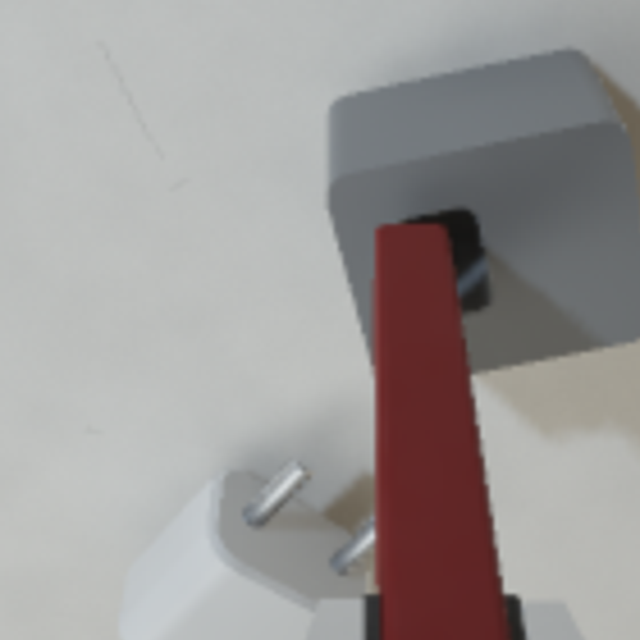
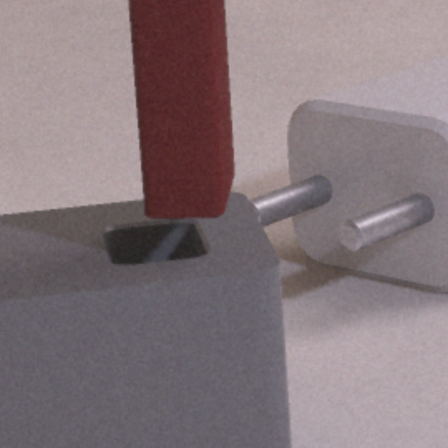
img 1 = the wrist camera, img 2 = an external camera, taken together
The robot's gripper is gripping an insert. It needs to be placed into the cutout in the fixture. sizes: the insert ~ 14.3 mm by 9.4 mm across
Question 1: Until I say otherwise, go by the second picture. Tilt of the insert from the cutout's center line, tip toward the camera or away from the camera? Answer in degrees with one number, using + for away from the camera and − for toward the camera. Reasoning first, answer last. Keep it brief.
If it were straight, the insert would be seen about 74° from end-on
It's seen about 67° from end-on
Its tail end leans 74 - 67 = 7° toward the camera, so its tip points away from the camera
Answer: 7

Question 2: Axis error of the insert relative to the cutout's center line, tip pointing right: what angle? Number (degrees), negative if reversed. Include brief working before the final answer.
Tip at (190, 195)
20 mm back along its center line: (179, 35)
If it were straight, that would be at (178, 29)
The difference has a component of 0.9 px right
At about 8.65 px/mm, that's 0.9 / 8.65 = 0.1 mm
Its tail end leans asin(0.1 / 20) = 0° that way
Answer: 0

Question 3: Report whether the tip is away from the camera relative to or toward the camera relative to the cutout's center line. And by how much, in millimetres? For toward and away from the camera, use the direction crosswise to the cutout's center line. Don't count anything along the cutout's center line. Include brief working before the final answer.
The second picture: tip at (190, 195), cutout at (154, 240)
The first picture: tip at (409, 274), cutout at (444, 267)
Let g be the gap along the axis, d the offset away from the second picture's camera, and s the offset to the right in the second picture
s ≈ 4.8 mm
In the second picture it looks 5.0 mm out along the axis: 0.96 g + 0.29 d = 5.0
In the first picture it looks 0.3 mm out along the axis: 0.51 g + 0.86 d - 0.03 s = 0.3
Solving: g = 6.2 mm, d = -3.1 mm
Answer: Toward, 3.1 mm

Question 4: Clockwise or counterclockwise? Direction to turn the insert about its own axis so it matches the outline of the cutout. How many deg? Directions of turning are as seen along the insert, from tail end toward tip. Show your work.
Across its tip, its midline runs from (151, 196) to (230, 194)
Matched to the cutout, that would run from (151, 200) to (229, 191)
So it's rolled about 14° clockwise
Answer: Counterclockwise, 14°
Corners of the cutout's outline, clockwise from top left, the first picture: (391, 224), (475, 207), (495, 308), (415, 324)
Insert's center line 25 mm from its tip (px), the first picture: (417, 364)
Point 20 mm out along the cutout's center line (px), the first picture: (457, 349)
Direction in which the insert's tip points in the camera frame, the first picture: [0.02, -0.48, 0.88]
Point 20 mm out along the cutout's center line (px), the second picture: (141, 78)
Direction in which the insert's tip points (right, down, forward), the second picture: [0.09, 0.88, 0.47]
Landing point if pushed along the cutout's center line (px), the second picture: (194, 245)
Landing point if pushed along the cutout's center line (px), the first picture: (407, 251)

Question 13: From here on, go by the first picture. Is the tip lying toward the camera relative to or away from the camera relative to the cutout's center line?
Toward

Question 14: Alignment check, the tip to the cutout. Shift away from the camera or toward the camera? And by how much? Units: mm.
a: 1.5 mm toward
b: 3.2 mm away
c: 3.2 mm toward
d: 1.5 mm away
b
